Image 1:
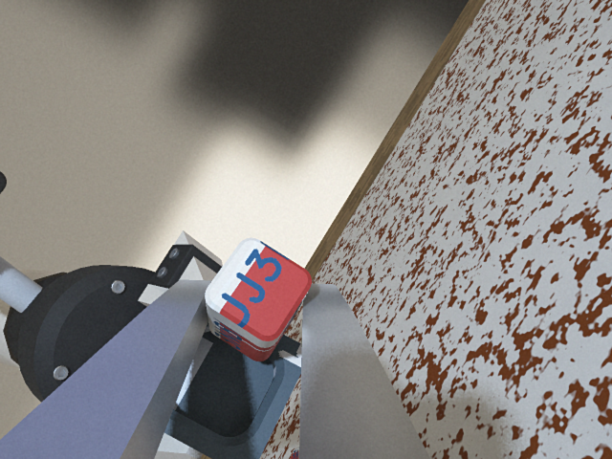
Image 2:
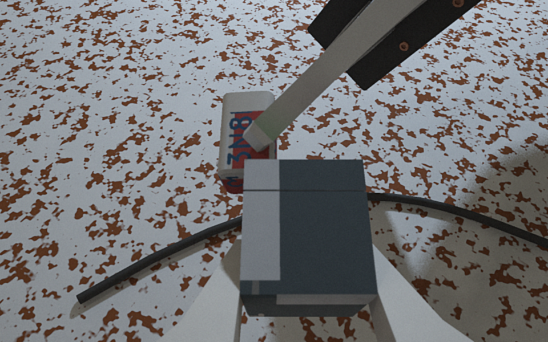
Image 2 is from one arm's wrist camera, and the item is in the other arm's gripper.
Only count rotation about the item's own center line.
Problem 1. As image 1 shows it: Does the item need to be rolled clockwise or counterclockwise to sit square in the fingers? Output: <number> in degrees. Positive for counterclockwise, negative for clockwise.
30
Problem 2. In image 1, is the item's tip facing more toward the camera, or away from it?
away
